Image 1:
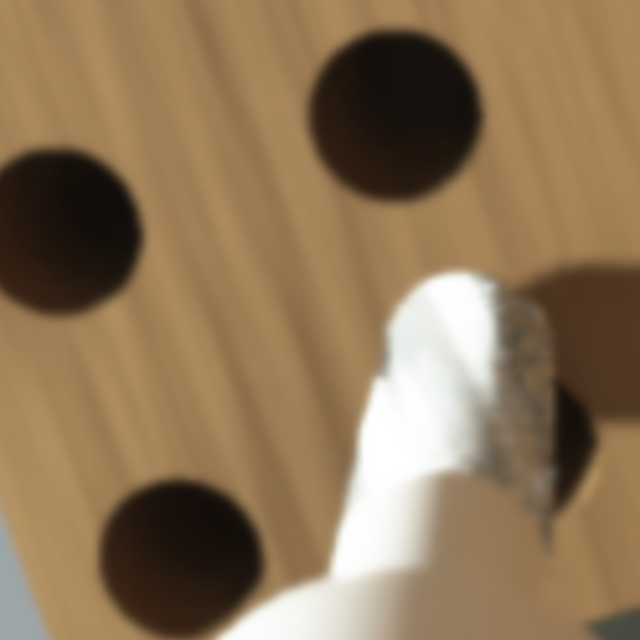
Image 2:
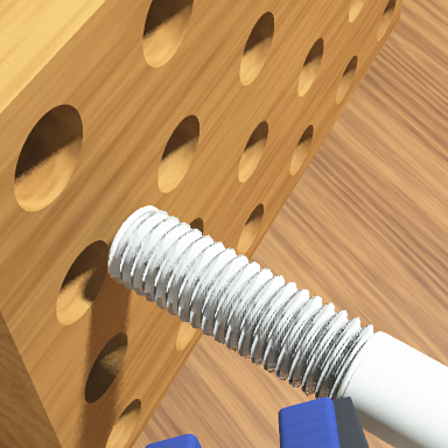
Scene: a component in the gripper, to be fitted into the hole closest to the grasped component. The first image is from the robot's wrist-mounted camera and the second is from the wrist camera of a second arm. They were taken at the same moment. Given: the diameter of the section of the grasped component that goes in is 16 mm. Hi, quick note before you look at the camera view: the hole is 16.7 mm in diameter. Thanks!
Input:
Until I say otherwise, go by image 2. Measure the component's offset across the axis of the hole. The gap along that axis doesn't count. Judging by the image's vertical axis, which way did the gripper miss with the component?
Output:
Up
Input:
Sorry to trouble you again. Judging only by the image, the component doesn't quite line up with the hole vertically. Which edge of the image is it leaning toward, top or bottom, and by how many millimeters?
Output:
Top, 10.5 mm
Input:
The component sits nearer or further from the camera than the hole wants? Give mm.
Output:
Further, 4.9 mm.
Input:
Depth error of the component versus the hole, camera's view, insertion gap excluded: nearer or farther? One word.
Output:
farther
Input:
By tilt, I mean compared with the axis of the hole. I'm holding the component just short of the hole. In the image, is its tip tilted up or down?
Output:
Up
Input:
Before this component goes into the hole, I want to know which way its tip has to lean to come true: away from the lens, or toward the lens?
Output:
Toward the lens
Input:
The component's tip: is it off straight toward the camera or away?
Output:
Away, by 6°.
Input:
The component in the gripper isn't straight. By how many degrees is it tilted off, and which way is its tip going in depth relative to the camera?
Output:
6°, tip away from the camera
